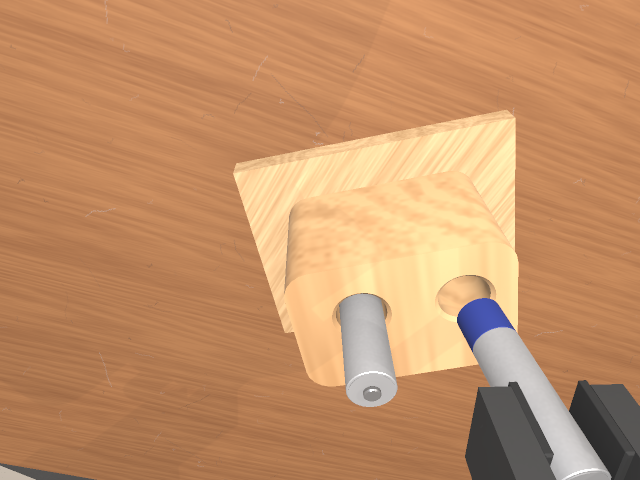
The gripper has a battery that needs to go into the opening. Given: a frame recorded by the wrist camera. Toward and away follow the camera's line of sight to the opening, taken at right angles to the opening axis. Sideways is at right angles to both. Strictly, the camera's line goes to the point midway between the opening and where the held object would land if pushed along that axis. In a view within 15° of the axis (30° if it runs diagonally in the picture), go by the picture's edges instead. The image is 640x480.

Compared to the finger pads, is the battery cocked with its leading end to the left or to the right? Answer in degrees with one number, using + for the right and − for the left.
-6
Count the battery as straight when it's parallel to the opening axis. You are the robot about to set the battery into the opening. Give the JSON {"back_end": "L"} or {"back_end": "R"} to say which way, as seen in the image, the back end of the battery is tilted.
{"back_end": "R"}
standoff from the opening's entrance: 1.5 mm
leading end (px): (477, 314)
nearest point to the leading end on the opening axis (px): (467, 303)
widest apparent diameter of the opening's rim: 54 px
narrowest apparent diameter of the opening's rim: 40 px
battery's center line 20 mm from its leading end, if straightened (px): (505, 379)
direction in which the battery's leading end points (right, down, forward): [-0.13, -0.53, 0.84]
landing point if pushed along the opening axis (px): (476, 310)
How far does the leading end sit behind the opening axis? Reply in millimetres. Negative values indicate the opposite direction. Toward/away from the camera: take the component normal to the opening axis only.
+4.4
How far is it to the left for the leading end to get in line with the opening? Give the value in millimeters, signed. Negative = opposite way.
+1.3
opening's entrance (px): (465, 299)
